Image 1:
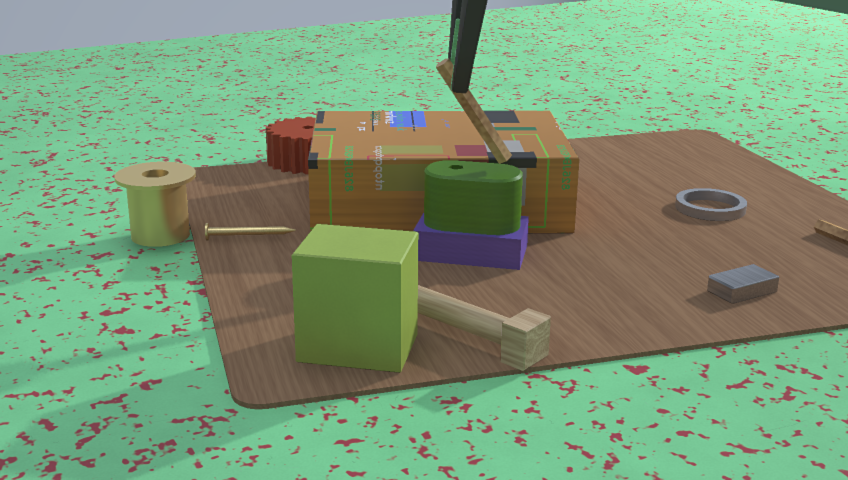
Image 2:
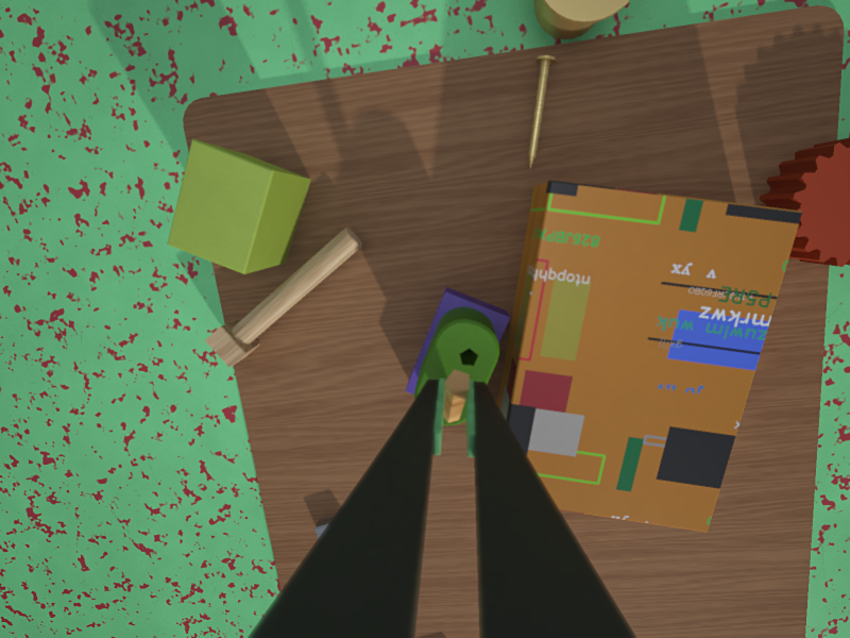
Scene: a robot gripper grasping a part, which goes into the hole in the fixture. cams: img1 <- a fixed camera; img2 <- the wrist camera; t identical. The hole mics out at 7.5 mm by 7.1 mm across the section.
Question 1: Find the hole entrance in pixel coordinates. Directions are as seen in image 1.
(456, 167)
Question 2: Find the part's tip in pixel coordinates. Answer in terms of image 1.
(505, 158)
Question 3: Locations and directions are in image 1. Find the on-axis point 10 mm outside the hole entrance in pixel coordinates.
(456, 146)
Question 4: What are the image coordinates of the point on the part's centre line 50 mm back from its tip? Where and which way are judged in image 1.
(447, 70)
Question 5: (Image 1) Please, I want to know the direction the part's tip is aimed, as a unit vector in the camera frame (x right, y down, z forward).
[0.54, 0.76, 0.36]
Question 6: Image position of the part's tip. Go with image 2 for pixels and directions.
(451, 413)
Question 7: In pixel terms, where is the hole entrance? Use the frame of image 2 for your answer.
(468, 357)
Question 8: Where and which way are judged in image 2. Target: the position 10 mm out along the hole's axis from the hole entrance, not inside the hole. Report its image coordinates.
(469, 365)
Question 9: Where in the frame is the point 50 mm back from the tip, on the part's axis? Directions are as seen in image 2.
(457, 385)
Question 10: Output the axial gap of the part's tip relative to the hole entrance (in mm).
5.1 mm
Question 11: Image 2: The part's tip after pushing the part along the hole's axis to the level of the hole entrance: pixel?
(451, 408)
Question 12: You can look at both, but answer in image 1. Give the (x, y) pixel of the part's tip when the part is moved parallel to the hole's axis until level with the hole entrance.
(504, 169)
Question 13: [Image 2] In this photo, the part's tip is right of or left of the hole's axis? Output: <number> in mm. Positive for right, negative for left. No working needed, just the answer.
-7.0
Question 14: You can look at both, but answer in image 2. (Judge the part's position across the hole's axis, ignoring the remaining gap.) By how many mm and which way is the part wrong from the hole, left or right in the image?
7.0 mm left
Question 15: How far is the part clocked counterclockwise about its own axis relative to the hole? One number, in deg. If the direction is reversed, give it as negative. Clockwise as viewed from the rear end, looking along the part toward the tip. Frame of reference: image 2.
20.1
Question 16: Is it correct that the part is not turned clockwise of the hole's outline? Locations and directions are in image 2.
Yes
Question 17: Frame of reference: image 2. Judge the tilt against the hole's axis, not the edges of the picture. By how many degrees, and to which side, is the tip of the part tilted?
3.2° to the left
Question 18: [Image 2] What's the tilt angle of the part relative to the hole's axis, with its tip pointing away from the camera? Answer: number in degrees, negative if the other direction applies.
33.5
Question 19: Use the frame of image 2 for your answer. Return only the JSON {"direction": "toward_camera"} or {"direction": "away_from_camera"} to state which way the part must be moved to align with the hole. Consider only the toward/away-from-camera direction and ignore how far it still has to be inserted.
{"direction": "toward_camera"}
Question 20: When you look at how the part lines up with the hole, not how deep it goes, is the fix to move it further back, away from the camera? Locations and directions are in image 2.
No
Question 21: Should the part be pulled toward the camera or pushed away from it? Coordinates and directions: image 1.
pushed
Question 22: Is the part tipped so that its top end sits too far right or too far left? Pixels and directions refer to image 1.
left
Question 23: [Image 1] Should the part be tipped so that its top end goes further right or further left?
right
